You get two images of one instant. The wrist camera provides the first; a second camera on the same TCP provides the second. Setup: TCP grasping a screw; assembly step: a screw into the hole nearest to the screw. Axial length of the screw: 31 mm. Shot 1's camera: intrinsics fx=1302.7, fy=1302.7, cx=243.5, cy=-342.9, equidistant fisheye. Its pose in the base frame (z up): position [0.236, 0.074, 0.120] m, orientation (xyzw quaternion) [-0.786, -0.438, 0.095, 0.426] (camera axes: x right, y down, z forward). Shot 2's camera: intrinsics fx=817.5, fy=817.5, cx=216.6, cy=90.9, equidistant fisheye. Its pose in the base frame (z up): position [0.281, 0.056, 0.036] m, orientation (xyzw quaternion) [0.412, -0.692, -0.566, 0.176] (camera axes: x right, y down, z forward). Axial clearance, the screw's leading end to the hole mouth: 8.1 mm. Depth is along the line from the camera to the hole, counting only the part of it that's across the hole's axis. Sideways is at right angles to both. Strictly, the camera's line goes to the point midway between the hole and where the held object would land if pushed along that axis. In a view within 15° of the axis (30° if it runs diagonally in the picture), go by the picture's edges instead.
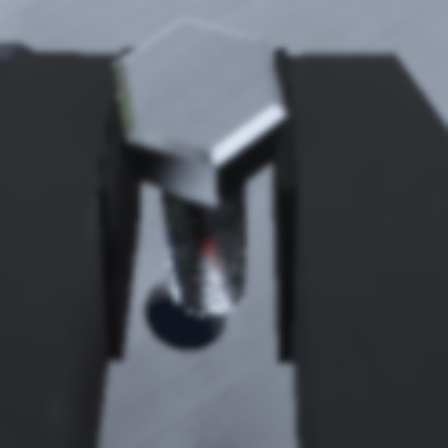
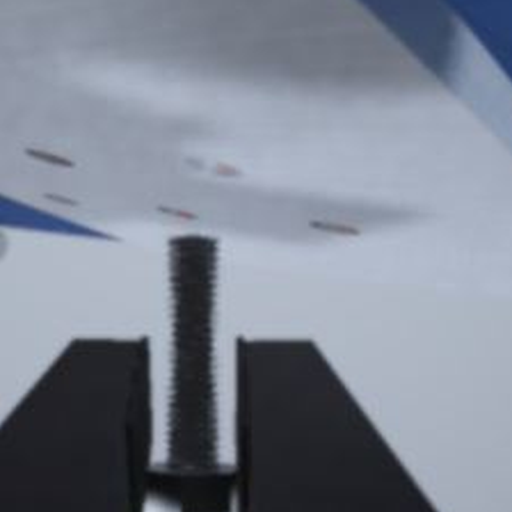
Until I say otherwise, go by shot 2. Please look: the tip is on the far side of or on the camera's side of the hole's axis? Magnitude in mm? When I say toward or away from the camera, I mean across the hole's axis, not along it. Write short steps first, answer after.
Shot 2: tip at (193, 237), hole at (213, 168)
Shot 1: tip at (209, 285), hole at (185, 313)
Let g be the gap along the axis, d the offset away from shot 2's camera, and s the offset to the right in shot 2
s ≈ -0.4 mm
In shot 2 it looks 7.8 mm out along the axis: 0.98 g + 0.21 d = 7.8
In shot 1 it looks 2.9 mm out along the axis: 0.4 g + 0.85 d - 0.33 s = 2.9
Solving: g = 8.1 mm, d = -0.5 mm
Answer: 0.5 mm to the camera's side

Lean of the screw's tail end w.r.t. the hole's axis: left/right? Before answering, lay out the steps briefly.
Tip at (193, 237)
20 mm back along its center line: (192, 423)
If it were straight, that would be at (150, 418)
The difference has a component of 42.6 px right
At about 9.54 px/mm, that's 42.6 / 9.54 = 4.5 mm
Its tail end leans asin(4.5 / 20) = 13° that way, so its tip points left
Answer: right

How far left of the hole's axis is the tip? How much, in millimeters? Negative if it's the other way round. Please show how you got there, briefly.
Tip at (193, 237), hole at (213, 168)
Gap along the axis ≈ 8.1 mm
Pushed straight in, it lands at (210, 166)
Its miss has a component of 3.3 px left
Scale that way ≈ 9.1 px/mm
Offset = 3.3 / 9.1 = 0.4 mm
Answer: 0.4

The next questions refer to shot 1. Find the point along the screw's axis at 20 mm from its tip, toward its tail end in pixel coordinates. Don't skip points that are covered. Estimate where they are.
(202, 167)

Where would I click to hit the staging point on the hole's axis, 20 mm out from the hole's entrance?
(238, 214)

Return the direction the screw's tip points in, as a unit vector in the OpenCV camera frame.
[0.00, 0.78, 0.63]

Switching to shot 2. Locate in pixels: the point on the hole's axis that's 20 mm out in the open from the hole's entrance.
(171, 345)

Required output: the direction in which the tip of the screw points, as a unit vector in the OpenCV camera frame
[0.00, -0.95, 0.30]

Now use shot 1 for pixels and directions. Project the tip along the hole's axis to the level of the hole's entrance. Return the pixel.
(189, 320)
